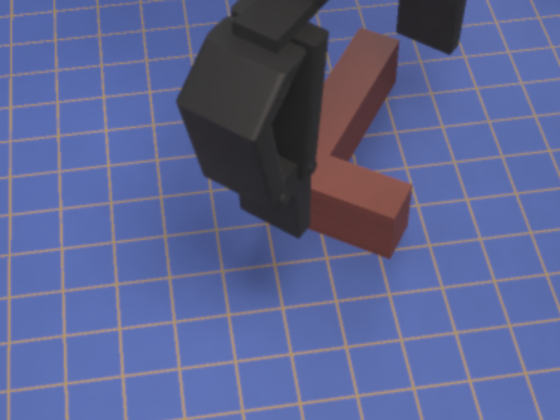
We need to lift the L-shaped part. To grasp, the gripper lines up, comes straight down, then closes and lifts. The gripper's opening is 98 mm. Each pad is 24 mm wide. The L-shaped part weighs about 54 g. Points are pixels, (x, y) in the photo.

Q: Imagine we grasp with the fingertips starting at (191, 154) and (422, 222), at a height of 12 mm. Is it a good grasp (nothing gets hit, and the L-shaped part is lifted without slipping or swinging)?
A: Yes.
